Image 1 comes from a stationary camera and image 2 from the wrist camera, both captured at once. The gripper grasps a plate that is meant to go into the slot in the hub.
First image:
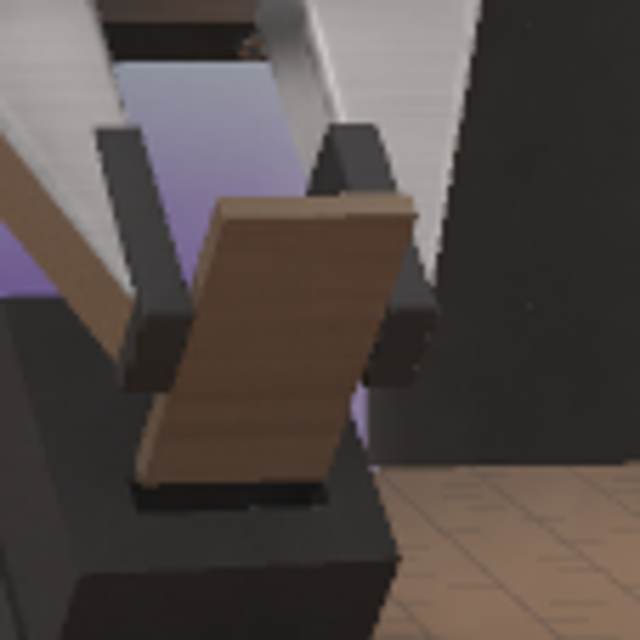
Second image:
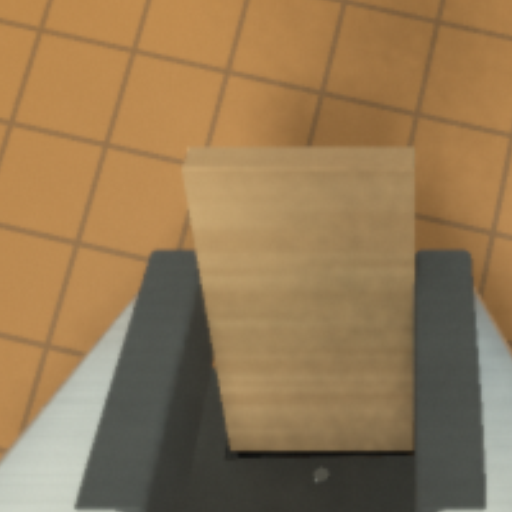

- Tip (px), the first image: x=230, y=472
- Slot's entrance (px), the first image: x=230, y=493
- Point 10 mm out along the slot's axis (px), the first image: x=247, y=442
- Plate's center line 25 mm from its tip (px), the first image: x=272, y=343
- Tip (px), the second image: x=323, y=439
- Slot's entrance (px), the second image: x=323, y=438
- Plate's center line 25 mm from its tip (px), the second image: x=312, y=316
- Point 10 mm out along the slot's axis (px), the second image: x=319, y=393
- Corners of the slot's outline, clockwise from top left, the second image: x=232, y=423, x=416, y=420, x=417, y=453, x=227, y=456
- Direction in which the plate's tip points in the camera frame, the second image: [0.00, 0.83, 0.56]
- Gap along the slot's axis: 2.2 mm
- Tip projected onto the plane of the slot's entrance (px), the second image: x=323, y=449
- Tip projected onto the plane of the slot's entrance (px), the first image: x=226, y=483
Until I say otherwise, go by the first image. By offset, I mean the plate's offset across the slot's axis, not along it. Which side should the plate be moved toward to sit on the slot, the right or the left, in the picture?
right
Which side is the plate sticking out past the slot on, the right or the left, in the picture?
left
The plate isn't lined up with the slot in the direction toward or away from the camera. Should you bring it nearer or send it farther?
Nearer
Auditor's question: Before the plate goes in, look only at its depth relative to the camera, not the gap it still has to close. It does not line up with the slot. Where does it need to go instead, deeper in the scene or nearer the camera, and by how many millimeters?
Nearer the camera, 1.5 mm
